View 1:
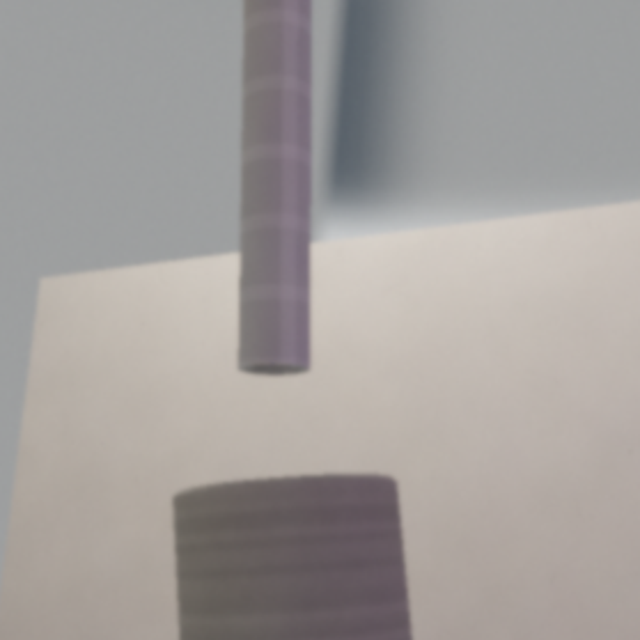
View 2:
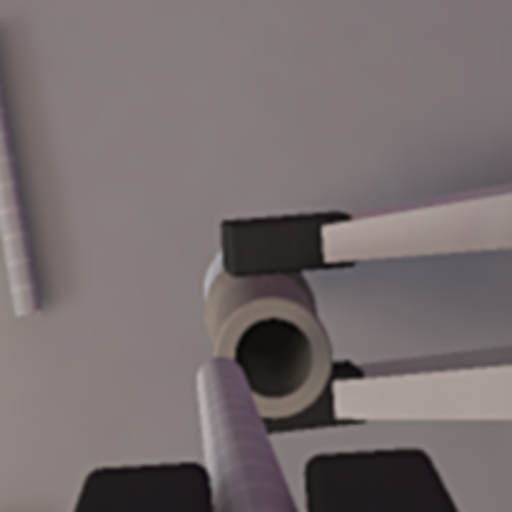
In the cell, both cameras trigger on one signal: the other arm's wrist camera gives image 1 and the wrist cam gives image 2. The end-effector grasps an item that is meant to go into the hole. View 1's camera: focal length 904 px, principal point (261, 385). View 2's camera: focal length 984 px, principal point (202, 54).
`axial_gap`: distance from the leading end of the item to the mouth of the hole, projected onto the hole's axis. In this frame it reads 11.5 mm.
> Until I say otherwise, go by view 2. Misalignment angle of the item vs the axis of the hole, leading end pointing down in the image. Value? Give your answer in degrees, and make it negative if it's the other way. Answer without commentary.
5
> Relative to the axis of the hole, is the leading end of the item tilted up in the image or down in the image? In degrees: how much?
5 degrees down
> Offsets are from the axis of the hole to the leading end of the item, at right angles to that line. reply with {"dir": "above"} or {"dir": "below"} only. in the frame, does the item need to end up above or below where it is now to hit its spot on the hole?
{"dir": "above"}
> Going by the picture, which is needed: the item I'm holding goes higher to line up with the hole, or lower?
higher
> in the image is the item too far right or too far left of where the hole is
too far left
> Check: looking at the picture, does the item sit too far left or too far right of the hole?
Too far left
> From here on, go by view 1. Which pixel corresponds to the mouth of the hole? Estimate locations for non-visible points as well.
(284, 485)
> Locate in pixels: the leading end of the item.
(274, 369)
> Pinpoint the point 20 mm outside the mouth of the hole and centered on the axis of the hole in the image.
(267, 253)
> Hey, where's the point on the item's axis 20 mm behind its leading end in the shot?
(276, 166)
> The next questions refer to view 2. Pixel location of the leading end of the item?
(220, 381)
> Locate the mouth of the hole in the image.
(273, 357)
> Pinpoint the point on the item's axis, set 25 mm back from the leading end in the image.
(229, 416)
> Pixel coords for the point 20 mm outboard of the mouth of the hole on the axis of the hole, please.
(283, 391)
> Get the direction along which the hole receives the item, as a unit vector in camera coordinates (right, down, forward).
[0.01, 0.08, 1.00]
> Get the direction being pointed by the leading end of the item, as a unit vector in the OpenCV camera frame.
[-0.02, 0.16, 0.99]
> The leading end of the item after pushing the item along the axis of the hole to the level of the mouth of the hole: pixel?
(219, 362)
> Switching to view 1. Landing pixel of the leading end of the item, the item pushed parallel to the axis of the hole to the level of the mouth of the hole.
(283, 493)
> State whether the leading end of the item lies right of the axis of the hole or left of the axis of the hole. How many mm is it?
0.2 mm left
